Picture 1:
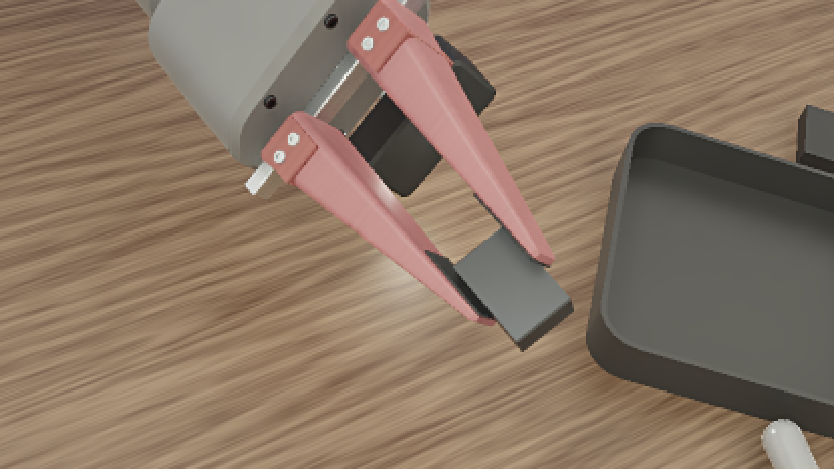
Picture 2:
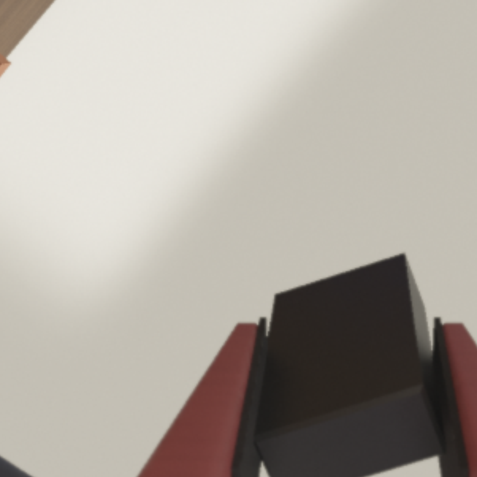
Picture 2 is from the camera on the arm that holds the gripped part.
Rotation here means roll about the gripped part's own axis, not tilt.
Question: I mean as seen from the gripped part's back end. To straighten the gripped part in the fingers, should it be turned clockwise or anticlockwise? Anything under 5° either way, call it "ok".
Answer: Clockwise
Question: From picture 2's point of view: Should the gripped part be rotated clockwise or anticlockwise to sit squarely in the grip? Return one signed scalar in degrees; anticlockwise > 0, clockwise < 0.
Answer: -19
